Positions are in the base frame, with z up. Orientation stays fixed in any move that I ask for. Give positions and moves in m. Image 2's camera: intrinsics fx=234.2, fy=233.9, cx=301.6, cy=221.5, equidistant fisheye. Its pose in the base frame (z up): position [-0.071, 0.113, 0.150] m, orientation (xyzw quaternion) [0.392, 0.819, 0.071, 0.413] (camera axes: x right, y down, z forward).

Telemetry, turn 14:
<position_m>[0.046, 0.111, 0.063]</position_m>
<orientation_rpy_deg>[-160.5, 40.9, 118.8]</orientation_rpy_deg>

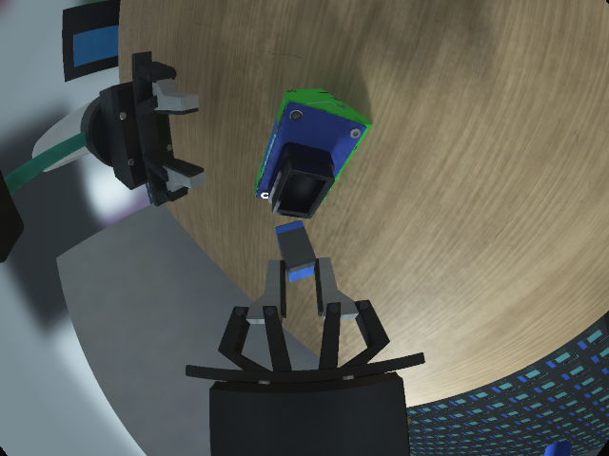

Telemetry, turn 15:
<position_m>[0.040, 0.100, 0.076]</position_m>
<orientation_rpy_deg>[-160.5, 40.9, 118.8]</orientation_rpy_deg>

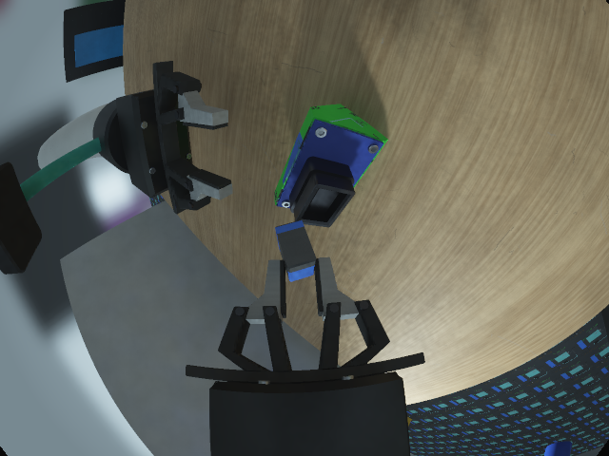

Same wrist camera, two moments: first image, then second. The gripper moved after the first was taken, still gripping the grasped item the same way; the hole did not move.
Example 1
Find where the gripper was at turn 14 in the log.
[0.046, 0.111, 0.063]
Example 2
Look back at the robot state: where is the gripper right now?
[0.040, 0.100, 0.076]
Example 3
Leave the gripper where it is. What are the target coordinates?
[0.040, 0.100, 0.076]
